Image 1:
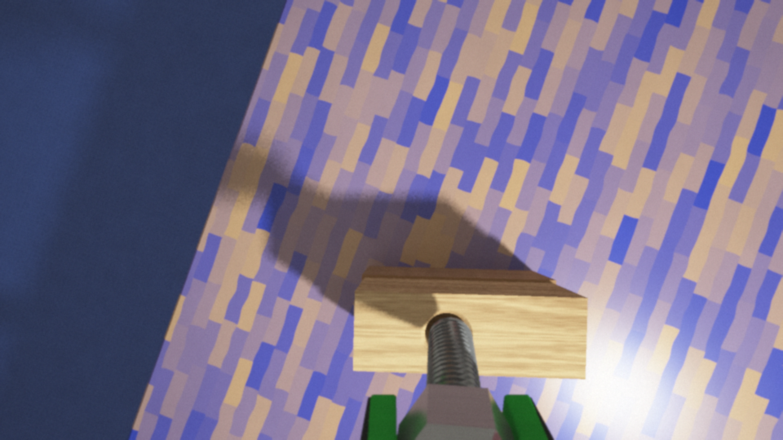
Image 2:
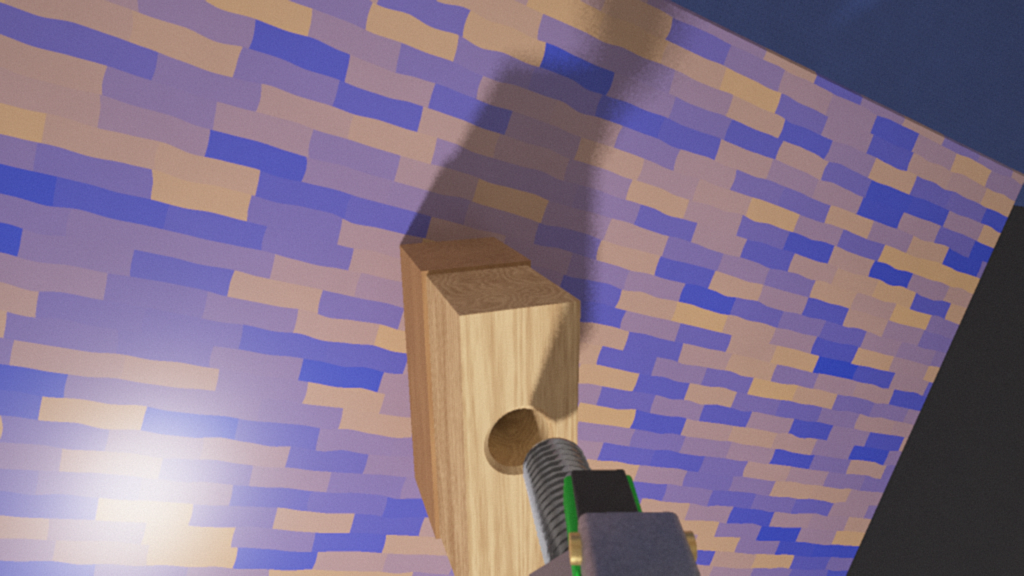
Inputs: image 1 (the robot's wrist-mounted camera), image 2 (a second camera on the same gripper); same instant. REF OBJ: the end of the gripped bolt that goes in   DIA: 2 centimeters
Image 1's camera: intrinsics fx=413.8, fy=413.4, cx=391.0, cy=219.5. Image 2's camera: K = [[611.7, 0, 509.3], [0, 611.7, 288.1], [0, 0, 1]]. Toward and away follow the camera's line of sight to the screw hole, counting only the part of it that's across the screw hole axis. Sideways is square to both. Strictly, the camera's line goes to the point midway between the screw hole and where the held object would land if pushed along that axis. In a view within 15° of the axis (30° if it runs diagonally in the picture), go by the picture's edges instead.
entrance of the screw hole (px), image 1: (446, 335)
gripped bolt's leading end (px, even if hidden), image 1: (450, 336)
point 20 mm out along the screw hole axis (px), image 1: (451, 348)
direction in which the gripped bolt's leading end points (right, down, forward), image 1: [0.11, -0.23, 0.97]
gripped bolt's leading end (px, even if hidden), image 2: (553, 465)
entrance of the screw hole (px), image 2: (520, 440)
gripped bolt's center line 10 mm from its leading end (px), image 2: (559, 482)
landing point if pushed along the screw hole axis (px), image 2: (533, 437)
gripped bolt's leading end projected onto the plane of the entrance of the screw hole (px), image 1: (446, 326)
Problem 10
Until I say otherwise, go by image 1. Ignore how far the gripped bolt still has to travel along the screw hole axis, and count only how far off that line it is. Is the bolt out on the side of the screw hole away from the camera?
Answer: No
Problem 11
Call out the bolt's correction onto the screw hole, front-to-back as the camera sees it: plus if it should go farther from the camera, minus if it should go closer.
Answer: +4.1 mm
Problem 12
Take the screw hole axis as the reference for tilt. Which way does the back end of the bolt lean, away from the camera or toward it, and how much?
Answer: Away from the camera, 11.0 degrees.
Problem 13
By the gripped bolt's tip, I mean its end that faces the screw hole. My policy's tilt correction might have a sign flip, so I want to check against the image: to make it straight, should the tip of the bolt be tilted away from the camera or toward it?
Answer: The tip should be tilted away from the camera.
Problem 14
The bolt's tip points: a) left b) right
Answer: b
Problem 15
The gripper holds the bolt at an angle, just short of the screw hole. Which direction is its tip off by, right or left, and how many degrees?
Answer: Right, 8.2 degrees
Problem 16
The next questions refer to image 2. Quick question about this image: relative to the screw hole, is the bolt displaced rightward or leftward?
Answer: It's displaced rightward.
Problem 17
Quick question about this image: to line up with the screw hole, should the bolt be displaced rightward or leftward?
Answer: It should be displaced leftward.
